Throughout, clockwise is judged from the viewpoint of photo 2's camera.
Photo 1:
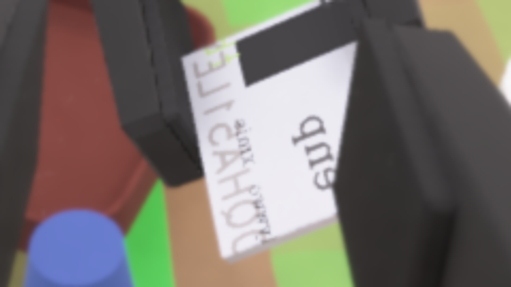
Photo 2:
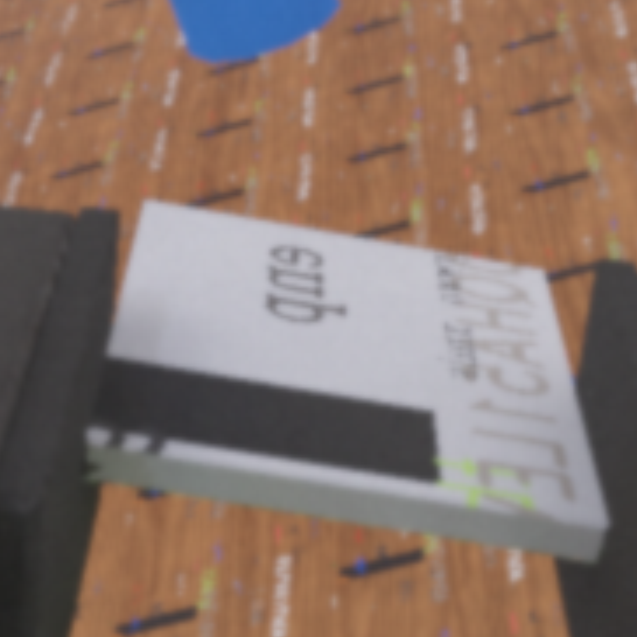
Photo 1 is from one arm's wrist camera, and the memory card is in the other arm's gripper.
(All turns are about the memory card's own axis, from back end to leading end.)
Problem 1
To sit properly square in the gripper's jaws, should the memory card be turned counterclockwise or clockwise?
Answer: counterclockwise
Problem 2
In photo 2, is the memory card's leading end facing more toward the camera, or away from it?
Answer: away
